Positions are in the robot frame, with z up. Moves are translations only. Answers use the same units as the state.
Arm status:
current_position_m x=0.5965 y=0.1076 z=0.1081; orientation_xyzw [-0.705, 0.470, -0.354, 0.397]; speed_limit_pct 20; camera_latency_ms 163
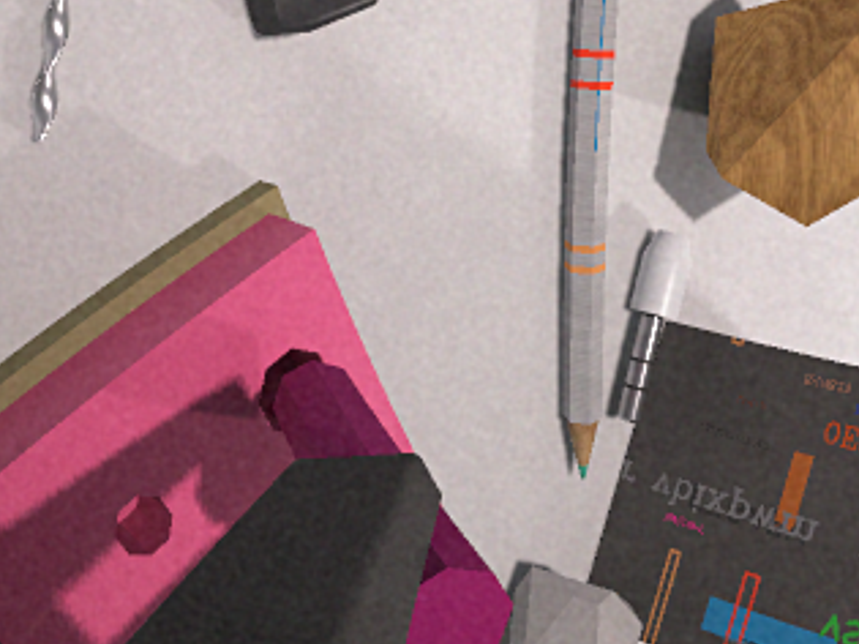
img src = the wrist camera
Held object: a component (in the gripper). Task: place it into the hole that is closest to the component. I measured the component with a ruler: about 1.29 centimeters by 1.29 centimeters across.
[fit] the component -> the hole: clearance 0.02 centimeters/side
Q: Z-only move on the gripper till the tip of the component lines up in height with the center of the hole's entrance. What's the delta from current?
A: x=0.0000 y=0.0000 z=-0.0053
